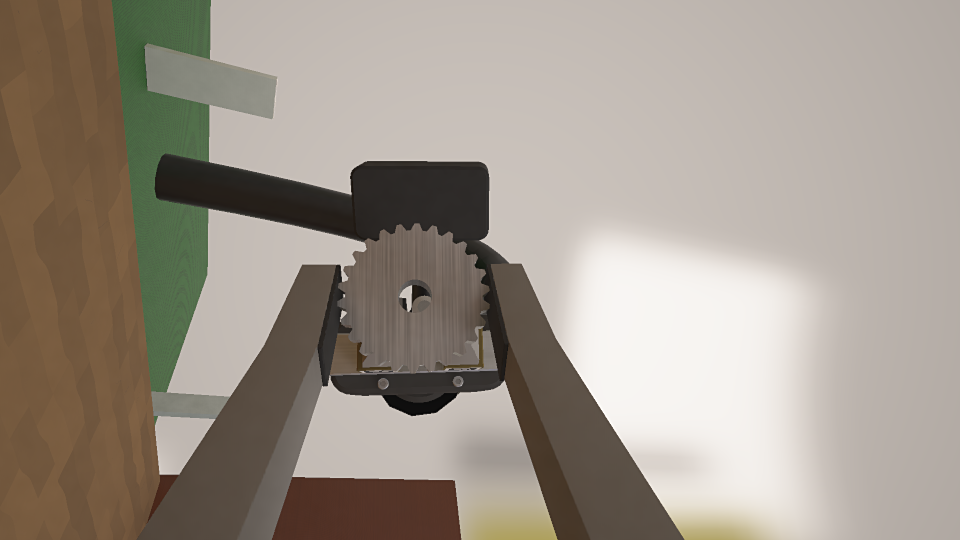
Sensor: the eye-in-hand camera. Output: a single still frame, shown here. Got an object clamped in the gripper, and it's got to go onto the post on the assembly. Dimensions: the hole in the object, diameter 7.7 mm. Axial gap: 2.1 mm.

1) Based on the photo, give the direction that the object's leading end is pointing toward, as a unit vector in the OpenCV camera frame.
[-0.12, 0.20, 0.97]
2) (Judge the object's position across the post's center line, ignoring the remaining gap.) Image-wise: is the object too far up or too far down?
Too far up
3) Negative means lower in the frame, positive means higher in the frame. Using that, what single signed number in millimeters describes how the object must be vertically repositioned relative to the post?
-1.1 mm
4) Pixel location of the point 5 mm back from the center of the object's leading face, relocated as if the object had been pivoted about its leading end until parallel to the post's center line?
(414, 296)
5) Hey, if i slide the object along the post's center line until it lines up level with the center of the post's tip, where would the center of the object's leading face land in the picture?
(415, 302)
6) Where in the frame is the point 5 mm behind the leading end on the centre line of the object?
(414, 297)
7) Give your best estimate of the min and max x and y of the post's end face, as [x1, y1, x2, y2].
[417, 300, 431, 313]
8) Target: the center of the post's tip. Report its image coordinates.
(424, 306)
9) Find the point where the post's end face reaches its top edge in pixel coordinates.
(424, 300)
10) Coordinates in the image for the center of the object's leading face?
(415, 300)
